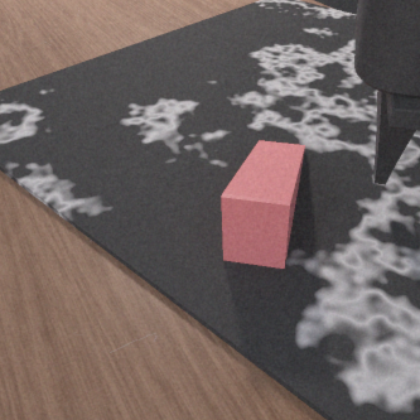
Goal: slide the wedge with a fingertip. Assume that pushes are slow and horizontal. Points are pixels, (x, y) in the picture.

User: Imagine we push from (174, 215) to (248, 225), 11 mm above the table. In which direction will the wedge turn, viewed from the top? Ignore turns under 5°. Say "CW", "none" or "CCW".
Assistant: CCW
